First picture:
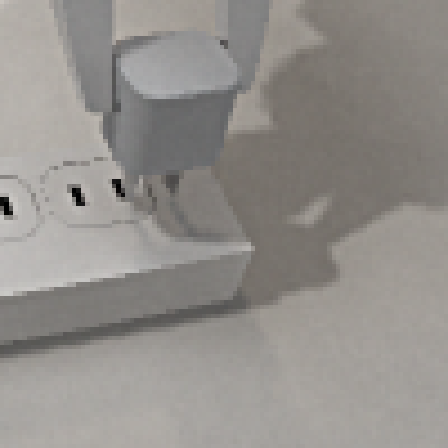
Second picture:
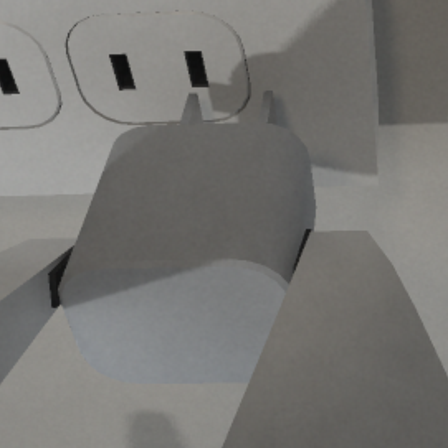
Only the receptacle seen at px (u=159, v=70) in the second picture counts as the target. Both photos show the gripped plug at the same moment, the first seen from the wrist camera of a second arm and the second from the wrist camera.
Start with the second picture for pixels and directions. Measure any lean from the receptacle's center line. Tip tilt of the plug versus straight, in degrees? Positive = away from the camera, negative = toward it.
+2°

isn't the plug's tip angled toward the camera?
no

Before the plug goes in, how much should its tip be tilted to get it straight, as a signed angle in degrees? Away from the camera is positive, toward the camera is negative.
-2°

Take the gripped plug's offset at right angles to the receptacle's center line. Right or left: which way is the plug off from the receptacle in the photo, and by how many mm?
Right, 13 mm

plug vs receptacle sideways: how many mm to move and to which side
13 mm, left

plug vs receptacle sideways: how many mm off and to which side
13 mm, right

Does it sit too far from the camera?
Yes.
